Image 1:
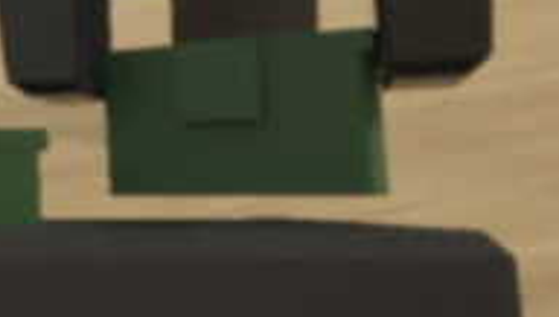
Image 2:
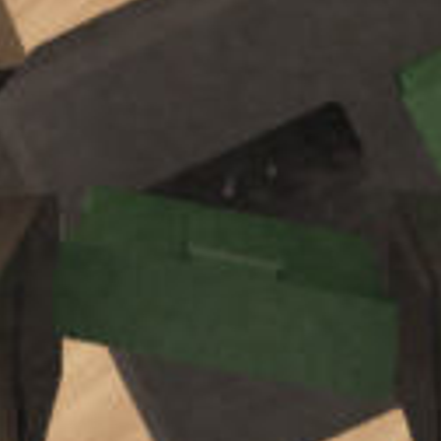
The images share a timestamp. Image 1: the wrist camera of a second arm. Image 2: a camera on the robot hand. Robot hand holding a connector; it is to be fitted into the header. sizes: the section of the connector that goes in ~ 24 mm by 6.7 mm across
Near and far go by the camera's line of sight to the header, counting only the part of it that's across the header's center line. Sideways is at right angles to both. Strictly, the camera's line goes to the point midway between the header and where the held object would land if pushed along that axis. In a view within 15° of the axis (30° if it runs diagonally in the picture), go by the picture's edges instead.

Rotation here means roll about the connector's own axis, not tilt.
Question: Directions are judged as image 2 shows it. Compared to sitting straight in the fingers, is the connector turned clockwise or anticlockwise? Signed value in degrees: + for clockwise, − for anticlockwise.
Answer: 11
